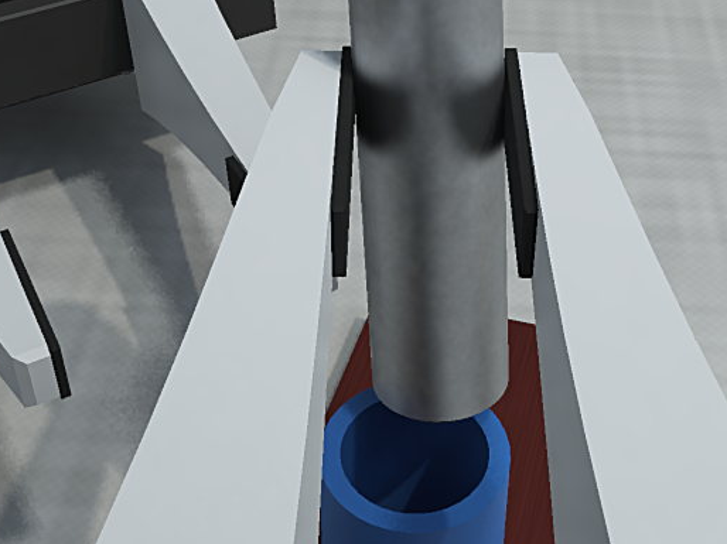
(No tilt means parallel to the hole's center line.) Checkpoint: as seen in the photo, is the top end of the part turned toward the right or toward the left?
left

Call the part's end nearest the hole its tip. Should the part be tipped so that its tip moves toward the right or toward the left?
Its tip should move toward the left.

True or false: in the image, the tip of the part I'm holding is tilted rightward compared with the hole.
True

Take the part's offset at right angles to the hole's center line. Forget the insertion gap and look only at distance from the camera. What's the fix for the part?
Move it toward the camera.

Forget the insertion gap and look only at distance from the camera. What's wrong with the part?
Too far from the camera.

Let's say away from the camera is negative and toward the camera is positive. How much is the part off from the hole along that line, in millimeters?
-6 mm

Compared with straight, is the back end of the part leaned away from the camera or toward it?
Away from the camera

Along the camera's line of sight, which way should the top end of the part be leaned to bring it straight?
Toward the camera

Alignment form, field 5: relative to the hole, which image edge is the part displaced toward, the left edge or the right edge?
Right edge

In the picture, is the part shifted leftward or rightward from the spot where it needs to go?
It's shifted rightward.

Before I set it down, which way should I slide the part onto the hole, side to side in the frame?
Left
